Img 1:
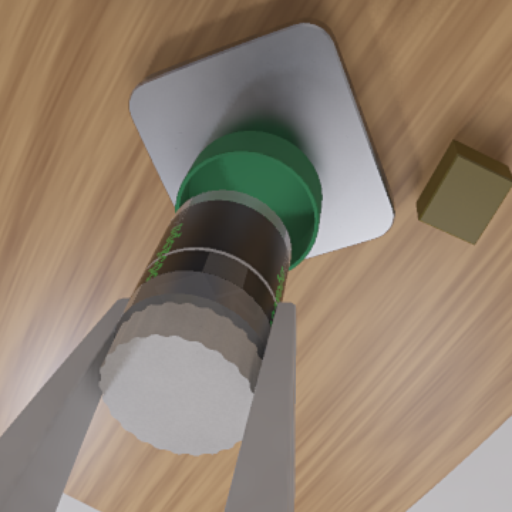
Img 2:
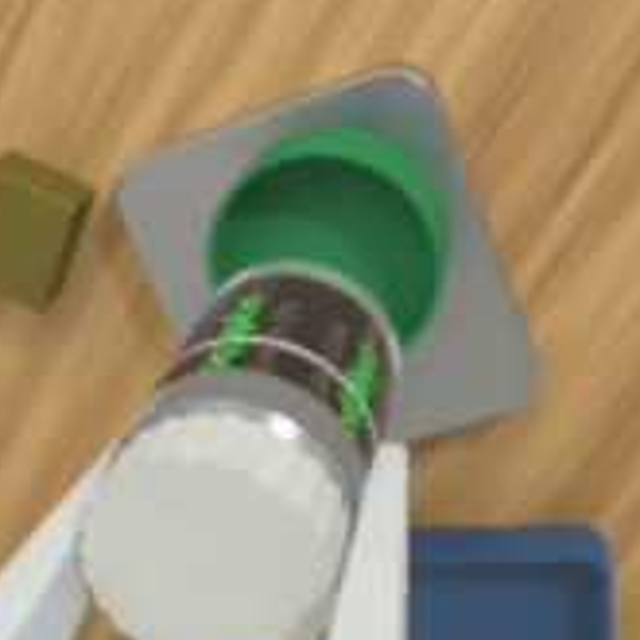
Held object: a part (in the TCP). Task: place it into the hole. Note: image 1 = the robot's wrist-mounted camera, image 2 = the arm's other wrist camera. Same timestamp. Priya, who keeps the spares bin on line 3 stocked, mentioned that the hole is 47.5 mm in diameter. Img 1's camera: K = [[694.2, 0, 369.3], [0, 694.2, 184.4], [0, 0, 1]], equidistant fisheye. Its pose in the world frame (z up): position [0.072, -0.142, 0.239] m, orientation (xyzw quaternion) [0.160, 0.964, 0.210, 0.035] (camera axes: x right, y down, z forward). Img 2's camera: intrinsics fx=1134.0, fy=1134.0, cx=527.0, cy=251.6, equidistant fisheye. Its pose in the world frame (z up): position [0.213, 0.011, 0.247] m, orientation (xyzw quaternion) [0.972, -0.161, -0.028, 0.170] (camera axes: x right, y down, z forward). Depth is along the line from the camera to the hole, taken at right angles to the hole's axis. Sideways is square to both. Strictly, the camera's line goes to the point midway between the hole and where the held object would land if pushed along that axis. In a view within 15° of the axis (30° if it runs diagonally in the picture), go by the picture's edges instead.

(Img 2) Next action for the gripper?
Shift the part 5.7 mm towards the camera. Then push it straight in.
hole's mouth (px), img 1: (246, 218)
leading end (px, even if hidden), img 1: (229, 243)
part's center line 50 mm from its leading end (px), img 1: (194, 345)
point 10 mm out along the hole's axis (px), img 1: (241, 232)
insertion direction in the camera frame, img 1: [0.00, -0.42, 0.91]
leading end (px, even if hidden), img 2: (299, 352)
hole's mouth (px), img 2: (323, 266)
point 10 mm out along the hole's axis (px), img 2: (314, 284)
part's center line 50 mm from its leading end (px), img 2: (238, 495)
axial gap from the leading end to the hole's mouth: 28.7 mm
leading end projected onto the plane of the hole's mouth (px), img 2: (324, 294)
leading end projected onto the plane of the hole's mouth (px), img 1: (244, 202)
